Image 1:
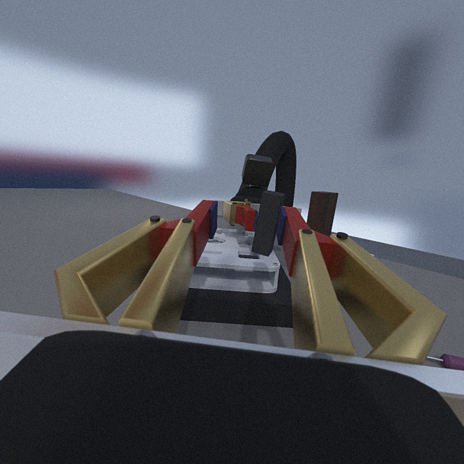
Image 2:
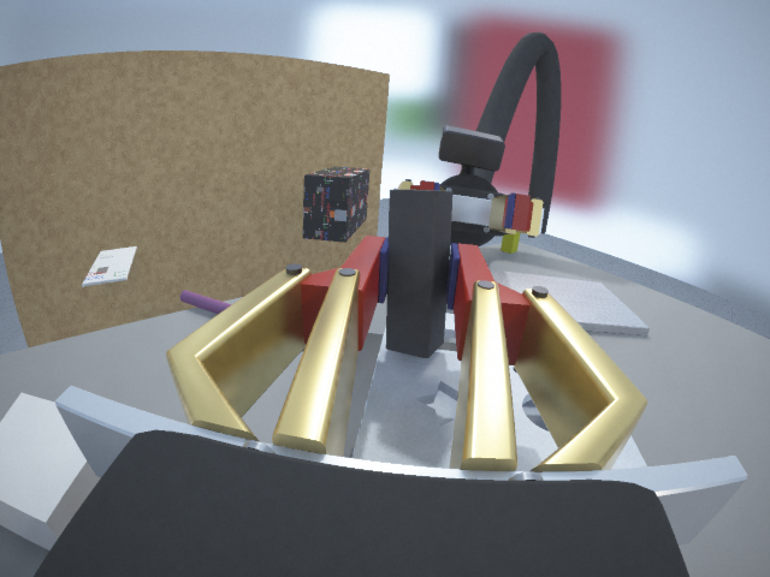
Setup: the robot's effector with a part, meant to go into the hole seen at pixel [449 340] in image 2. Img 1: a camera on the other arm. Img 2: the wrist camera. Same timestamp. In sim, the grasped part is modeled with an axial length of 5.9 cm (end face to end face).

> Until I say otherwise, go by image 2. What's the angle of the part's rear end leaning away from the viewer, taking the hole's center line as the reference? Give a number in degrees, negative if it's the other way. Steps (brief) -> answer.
If it were straight, the part would be seen about 60° from end-on
It's seen about 66° from end-on
Its rear end leans 66 - 60 = 6° away from the viewer, so its leading end points toward the viewer
=> 6
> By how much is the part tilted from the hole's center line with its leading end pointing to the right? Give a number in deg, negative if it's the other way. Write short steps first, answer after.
Leading end at (415, 345)
50 mm back along its center line: (421, 216)
If it were straight, that would be at (430, 219)
The difference has a component of 10.8 px to the left
At about 2.84 px/mm, that's 10.8 / 2.84 = 3.8 mm
Its rear end leans asin(3.8 / 50) = 4° that way, so its leading end points to the right
=> 4
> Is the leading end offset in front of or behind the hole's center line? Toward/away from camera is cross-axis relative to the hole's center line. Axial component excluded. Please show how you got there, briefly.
Image 2: leading end at (415, 345), hole at (449, 340)
Image 1: leading end at (262, 250), hole at (248, 254)
Let g be the gap along the axis, d the offset away from image 2's camera, and s the offset to the right in image 2
s ≈ -13.2 mm
In image 2 it looks -4.0 mm out along the axis: 0.87 g + 0.48 d + 0.02 s = -4.0
In image 1 it looks 5.4 mm out along the axis: 0.94 g - 0.33 d - 0.01 s = 5.4
Solving: g = 1.8 mm, d = -11.0 mm
=> in front
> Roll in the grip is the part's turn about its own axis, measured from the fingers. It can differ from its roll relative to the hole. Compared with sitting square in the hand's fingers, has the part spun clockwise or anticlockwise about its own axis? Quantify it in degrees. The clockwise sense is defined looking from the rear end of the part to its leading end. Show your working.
Across its leading end, its midline runs from (394, 340) to (436, 350)
Square in the fingers, that would run from (392, 344) to (438, 346)
So it's rolled about 22° clockwise
=> 22 deg clockwise
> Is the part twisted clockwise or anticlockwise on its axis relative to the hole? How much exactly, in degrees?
22 deg clockwise
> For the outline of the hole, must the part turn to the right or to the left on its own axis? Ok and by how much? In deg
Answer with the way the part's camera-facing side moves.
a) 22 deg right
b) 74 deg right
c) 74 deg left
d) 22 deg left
a
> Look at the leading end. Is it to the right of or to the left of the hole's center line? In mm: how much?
13.2 mm left
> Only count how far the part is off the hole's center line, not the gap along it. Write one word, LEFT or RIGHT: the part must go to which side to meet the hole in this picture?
RIGHT
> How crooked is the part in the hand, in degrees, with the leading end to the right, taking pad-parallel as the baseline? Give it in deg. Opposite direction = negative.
2
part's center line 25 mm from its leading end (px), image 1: (266, 227)
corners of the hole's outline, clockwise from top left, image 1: (238, 250), (258, 252), (260, 259), (238, 257)
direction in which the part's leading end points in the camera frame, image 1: [-0.14, 0.93, 0.35]
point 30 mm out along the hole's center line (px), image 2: (460, 273)
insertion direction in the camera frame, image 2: [-0.08, 0.92, 0.38]
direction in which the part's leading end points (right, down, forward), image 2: [-0.03, 0.96, 0.27]
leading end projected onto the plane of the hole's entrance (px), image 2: (414, 349)
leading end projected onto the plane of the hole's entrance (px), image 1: (261, 252)
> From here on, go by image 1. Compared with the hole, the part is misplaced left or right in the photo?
Right
